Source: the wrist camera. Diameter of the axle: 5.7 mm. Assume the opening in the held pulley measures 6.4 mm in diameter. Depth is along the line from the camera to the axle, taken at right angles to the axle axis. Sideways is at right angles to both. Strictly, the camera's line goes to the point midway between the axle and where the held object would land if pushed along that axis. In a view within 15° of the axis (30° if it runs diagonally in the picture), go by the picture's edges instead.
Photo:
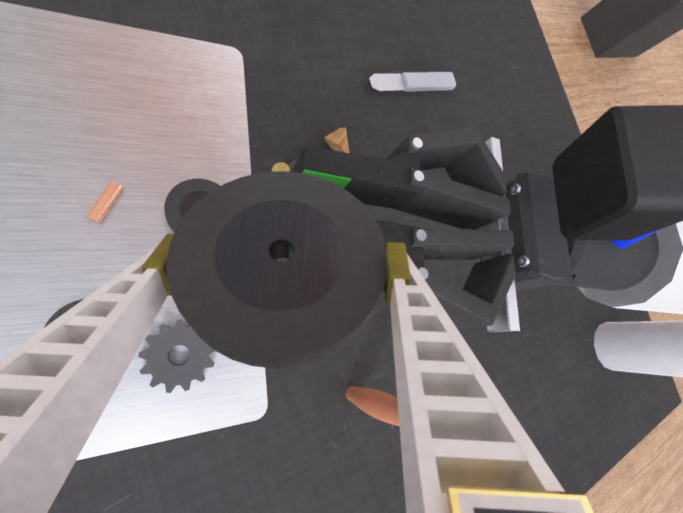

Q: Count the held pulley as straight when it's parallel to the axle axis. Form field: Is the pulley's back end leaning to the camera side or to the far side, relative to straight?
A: The back end leans 12° to the far side.
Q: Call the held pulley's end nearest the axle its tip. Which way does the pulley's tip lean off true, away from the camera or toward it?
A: Toward
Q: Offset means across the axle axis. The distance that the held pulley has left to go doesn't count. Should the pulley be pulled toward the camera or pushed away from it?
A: pushed
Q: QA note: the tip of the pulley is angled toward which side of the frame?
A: Left
